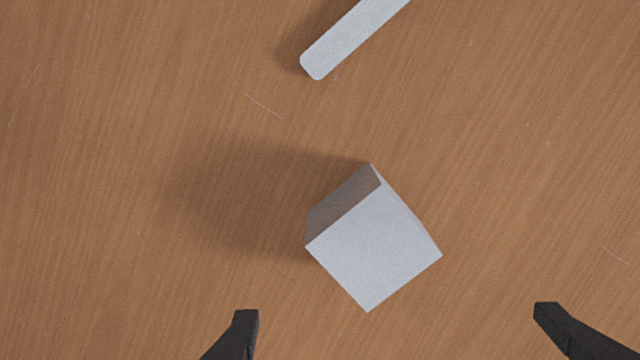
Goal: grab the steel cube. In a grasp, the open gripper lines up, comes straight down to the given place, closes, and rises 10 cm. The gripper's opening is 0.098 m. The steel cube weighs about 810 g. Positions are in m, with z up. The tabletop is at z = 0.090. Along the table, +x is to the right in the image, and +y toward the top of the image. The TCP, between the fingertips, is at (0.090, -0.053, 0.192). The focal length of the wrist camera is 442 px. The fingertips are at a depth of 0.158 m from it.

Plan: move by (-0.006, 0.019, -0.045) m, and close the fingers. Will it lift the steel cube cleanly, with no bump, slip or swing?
No.

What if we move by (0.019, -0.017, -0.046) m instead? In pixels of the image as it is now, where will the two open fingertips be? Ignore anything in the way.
(313, 292) and (521, 287)

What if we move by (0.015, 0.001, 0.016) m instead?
(300, 341) and (602, 333)

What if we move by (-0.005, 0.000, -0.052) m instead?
(262, 254) and (469, 249)

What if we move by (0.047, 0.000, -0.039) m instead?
(375, 266) and (595, 261)
